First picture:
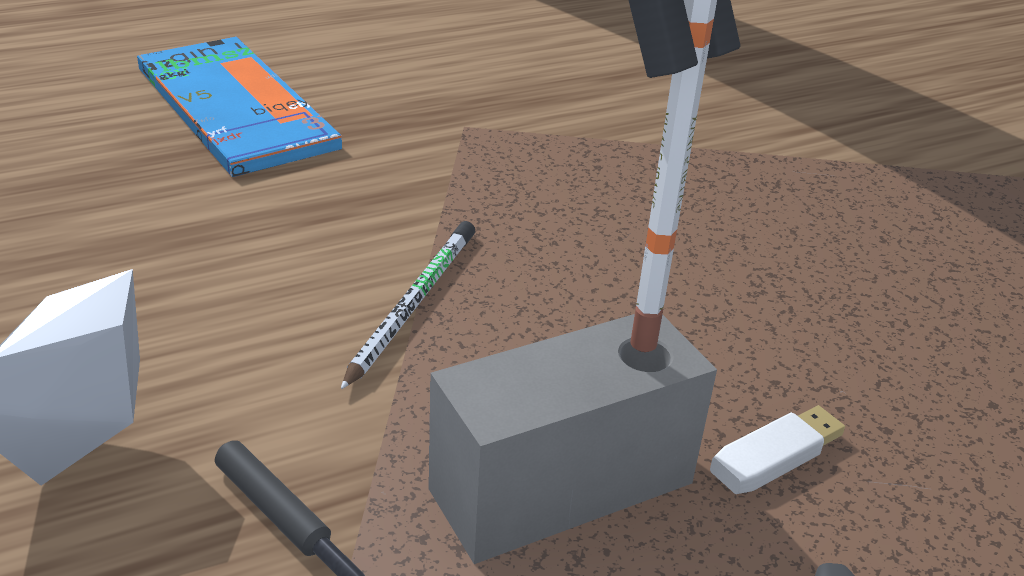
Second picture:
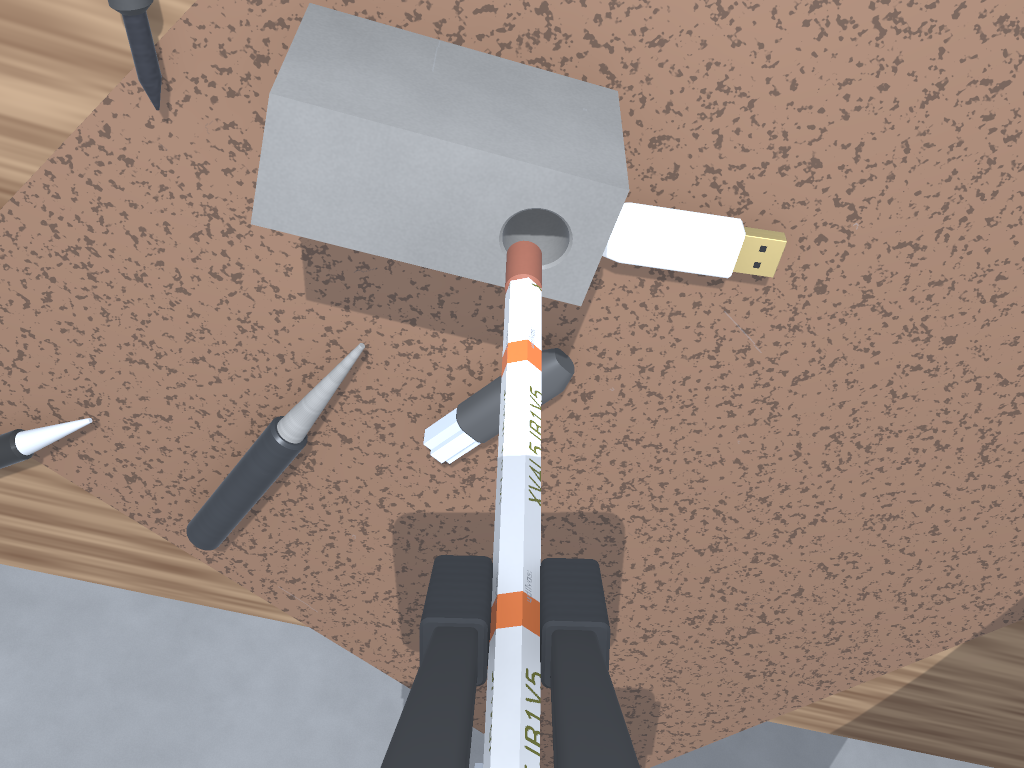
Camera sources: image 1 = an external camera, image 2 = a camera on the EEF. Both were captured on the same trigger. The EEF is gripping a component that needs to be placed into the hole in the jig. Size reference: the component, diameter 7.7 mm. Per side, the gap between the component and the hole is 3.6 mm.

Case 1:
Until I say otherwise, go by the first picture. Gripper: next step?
It's lined up and straight, so push it straight in.
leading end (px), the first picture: (643,345)
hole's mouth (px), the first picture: (645,354)
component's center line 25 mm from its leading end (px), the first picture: (654,275)
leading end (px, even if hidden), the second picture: (524,253)
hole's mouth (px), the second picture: (535,239)
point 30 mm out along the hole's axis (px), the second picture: (534,323)
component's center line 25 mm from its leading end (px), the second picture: (522,323)
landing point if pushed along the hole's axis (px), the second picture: (524,241)
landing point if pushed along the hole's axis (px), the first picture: (641,358)

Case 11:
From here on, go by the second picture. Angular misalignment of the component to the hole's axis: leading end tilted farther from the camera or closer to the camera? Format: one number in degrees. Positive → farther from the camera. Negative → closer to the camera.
0
